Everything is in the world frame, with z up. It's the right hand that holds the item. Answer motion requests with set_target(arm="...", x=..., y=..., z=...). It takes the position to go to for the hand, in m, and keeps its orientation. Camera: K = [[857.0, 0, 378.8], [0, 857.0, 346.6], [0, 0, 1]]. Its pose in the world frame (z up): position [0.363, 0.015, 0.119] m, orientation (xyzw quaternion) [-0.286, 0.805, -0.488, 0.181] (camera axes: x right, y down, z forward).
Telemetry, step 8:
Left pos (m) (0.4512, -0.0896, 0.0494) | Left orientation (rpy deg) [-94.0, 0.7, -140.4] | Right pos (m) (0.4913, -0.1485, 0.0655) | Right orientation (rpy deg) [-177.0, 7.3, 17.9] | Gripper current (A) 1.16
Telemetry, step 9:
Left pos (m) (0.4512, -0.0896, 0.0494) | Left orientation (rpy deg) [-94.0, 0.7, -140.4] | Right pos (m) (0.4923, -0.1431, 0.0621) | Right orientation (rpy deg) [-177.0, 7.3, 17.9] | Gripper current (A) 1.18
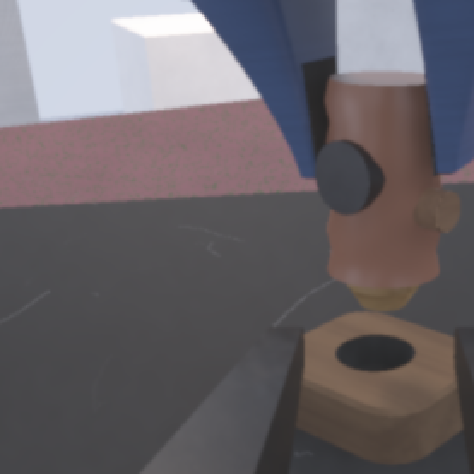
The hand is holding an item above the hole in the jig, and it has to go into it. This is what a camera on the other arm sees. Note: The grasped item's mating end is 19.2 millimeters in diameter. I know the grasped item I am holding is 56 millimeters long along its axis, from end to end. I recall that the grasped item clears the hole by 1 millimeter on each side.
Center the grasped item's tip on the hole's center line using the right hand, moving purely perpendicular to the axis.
set_target(arm="right", x=0.4911, y=-0.1383, z=0.0621)
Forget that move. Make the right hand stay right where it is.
set_target(arm="right", x=0.4923, y=-0.1431, z=0.0621)
